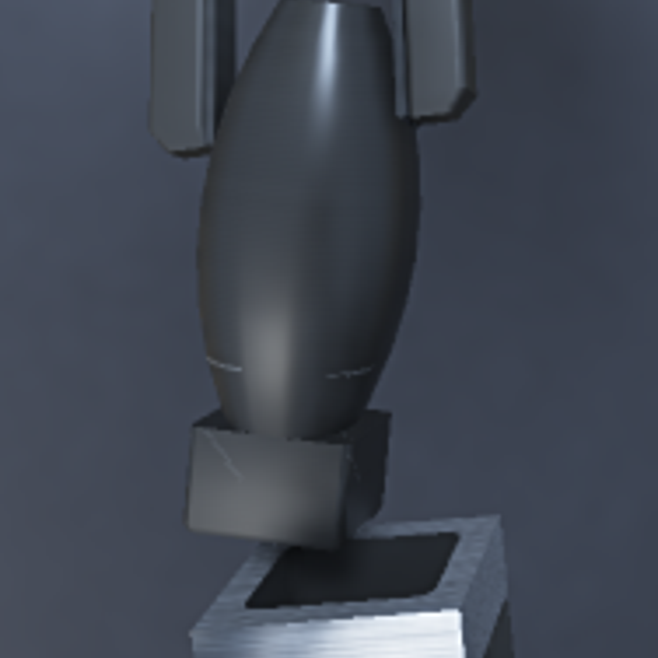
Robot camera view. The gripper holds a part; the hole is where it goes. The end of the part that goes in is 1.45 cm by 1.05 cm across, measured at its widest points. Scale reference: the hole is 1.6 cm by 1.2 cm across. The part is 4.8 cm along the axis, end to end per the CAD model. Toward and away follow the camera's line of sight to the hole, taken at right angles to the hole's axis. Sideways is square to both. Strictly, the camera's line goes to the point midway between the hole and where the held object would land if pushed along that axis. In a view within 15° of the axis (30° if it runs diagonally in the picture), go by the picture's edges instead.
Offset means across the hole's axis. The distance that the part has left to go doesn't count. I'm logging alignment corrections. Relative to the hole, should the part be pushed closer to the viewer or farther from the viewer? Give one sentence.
It should be pushed closer to the viewer.

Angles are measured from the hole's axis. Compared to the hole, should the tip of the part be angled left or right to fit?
Right.

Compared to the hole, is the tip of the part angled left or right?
Left.

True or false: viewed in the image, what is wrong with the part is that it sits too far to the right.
False

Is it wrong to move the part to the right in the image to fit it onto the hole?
No

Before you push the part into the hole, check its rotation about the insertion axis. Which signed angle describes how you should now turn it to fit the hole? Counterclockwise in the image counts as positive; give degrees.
+6°

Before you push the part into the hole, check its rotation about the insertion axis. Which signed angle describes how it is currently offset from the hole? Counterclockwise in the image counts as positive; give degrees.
-6°

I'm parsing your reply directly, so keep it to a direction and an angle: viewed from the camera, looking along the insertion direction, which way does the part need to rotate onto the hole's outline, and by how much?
counterclockwise 6°
